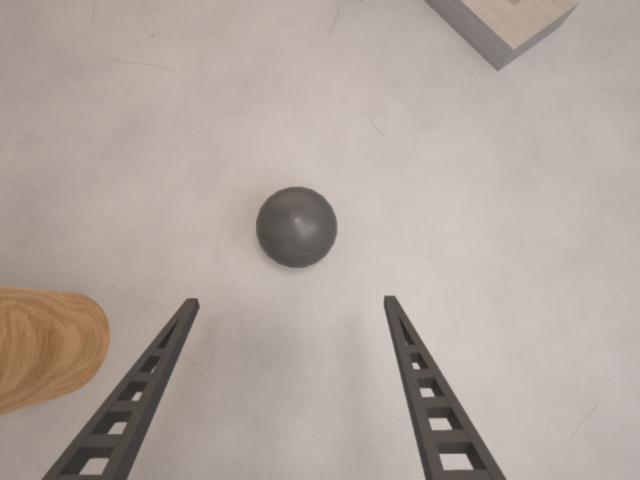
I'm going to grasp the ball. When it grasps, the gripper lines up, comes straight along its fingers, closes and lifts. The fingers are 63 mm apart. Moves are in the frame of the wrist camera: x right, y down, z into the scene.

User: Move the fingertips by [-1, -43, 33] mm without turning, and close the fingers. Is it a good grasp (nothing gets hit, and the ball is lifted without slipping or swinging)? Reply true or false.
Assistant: false
